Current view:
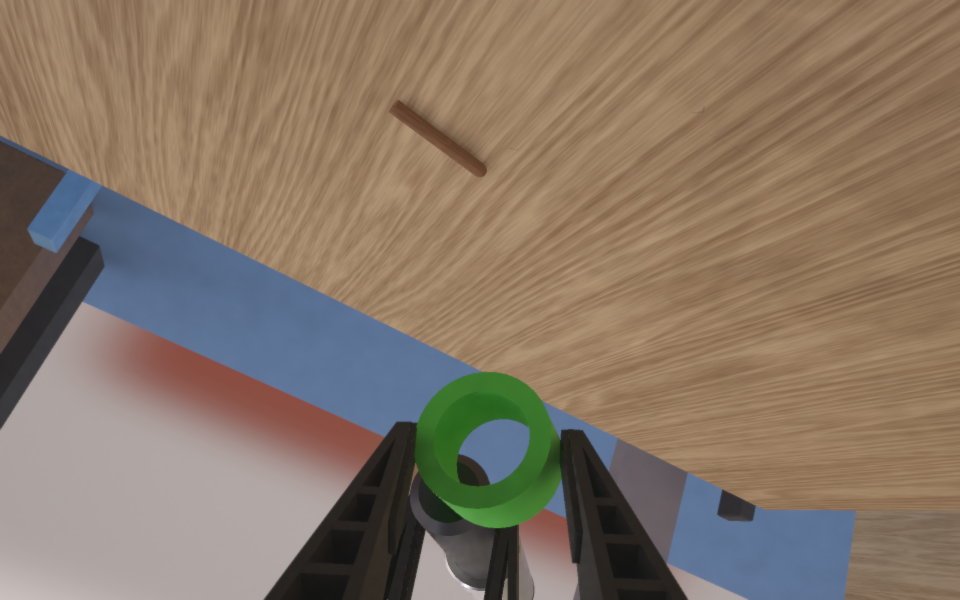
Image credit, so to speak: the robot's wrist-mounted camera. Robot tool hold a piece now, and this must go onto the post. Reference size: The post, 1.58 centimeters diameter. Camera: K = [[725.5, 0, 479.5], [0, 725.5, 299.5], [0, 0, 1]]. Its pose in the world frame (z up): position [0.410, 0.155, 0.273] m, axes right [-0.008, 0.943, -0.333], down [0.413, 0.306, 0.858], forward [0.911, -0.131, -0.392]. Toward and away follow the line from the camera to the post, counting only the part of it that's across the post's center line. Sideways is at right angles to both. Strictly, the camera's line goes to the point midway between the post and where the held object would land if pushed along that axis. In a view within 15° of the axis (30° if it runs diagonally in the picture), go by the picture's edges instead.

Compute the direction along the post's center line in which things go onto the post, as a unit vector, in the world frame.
[0.99, 0.13, 0.03]
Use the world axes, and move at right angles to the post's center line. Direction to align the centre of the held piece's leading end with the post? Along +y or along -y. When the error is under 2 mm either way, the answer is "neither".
-y
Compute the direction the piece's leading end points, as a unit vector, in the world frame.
[0.96, 0.27, 0.00]
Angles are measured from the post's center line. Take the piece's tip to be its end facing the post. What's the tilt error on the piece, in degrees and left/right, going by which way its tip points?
7° right
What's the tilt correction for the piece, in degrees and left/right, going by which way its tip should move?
7° left
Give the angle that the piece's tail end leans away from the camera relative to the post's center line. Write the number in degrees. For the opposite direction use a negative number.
+5
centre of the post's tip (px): [448, 491]
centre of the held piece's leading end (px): [499, 462]
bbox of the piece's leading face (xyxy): [438, 401, 563, 527]
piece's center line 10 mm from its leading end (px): [487, 445]
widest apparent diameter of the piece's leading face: 130 px
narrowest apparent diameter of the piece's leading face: 122 px
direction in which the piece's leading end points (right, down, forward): [0.24, 0.48, 0.84]
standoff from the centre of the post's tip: 4.2 mm
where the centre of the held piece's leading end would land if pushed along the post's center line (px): [501, 468]
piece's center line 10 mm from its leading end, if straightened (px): [495, 446]
